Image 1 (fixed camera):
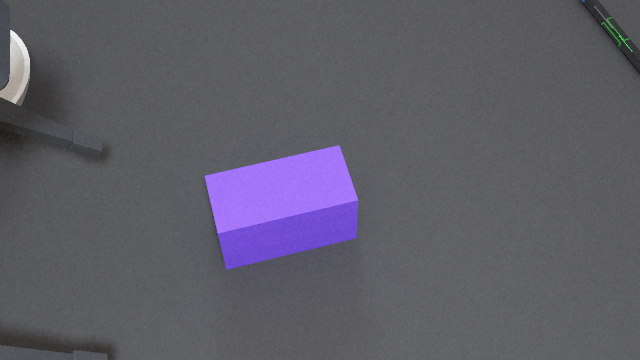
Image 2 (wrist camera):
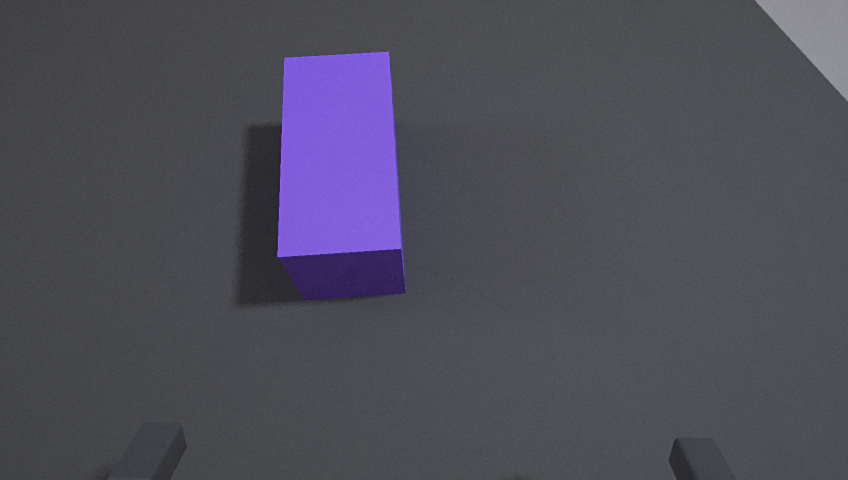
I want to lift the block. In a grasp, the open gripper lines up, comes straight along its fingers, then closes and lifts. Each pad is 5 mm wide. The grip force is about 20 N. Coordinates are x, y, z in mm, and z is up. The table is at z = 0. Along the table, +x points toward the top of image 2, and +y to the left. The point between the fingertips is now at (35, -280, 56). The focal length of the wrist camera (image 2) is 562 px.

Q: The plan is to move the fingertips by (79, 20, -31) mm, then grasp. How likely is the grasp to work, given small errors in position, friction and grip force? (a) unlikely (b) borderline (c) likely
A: c
